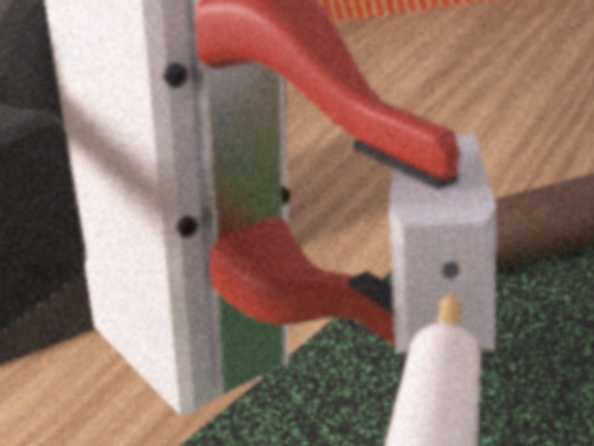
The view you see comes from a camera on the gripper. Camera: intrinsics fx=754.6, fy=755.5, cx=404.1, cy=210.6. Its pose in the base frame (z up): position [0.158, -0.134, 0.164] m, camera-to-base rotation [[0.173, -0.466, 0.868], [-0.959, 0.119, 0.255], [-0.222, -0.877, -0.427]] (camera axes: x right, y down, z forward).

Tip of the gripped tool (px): (453, 294)
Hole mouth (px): (451, 271)
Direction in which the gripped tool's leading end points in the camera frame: [0.11, -0.24, 0.96]
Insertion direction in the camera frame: [0.01, -0.37, 0.93]
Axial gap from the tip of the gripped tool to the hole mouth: 7.6 mm
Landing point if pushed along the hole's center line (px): (451, 271)
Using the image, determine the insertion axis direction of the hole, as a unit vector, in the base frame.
[0.98, 0.19, -0.08]
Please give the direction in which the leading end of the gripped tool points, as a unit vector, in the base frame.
[0.97, 0.11, -0.23]
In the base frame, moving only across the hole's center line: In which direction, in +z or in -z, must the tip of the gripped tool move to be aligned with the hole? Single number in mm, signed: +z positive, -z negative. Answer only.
0.0
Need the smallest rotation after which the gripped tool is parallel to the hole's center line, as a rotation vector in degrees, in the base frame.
[2, -8, 4]
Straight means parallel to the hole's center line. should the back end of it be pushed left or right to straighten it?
right
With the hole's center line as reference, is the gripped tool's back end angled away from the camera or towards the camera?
Towards
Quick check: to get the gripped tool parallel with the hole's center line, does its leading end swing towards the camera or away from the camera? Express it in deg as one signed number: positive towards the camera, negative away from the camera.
8
